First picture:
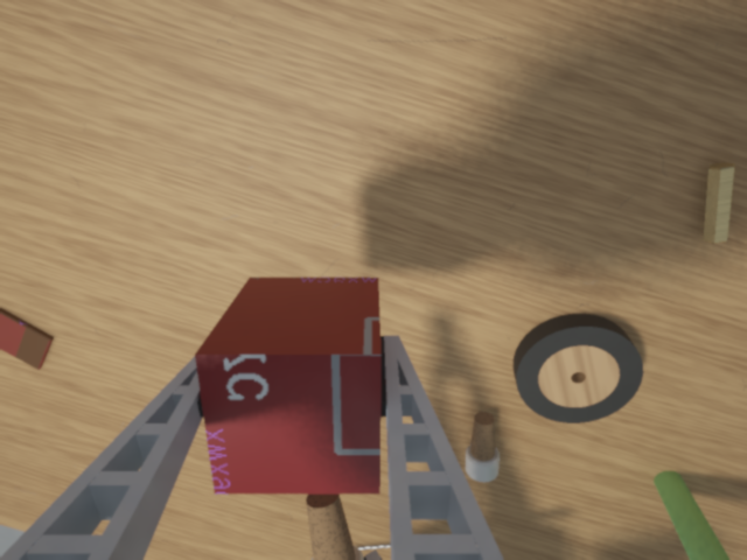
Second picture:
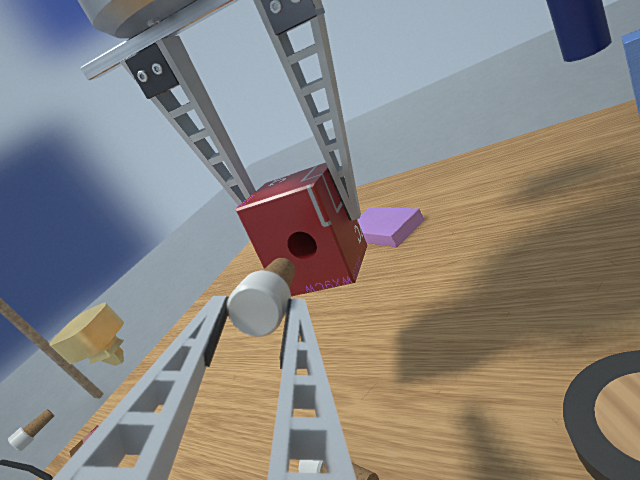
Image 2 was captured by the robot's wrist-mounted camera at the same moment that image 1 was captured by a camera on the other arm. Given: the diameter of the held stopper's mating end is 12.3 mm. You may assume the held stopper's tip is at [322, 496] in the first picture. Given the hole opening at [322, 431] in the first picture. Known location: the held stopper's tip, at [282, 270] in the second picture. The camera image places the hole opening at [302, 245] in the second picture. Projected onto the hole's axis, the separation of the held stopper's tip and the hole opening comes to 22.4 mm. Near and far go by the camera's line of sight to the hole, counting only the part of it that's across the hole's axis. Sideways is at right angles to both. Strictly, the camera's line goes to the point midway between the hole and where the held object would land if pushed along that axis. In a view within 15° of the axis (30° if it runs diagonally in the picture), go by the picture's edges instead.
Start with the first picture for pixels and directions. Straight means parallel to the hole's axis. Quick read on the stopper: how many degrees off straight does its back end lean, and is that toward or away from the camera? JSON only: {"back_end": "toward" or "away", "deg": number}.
{"back_end": "toward", "deg": 8.1}

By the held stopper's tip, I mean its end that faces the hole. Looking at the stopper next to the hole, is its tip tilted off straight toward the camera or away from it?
Its tip is tilted off away from the camera.

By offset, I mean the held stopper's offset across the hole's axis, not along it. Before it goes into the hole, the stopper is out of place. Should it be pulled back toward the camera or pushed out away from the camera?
Pushed out

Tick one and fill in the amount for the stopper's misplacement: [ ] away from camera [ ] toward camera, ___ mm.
Toward camera, 0.7 mm

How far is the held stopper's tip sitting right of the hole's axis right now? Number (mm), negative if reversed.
-0.8

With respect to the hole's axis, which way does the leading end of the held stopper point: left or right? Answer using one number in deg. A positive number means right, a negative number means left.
-7.7

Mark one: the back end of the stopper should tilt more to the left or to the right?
left
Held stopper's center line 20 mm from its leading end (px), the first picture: [333, 553]
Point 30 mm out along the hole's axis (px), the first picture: [326, 514]
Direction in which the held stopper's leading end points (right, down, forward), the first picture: [-0.15, -0.96, -0.22]
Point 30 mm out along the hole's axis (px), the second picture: [278, 281]
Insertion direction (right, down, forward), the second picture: [0.25, -0.43, 0.87]
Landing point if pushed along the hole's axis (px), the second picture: [299, 244]
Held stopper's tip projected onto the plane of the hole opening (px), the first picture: [319, 433]

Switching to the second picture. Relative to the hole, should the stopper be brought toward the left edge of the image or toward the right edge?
It should be brought toward the right edge.

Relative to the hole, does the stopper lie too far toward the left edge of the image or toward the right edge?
It lies too far toward the left edge.
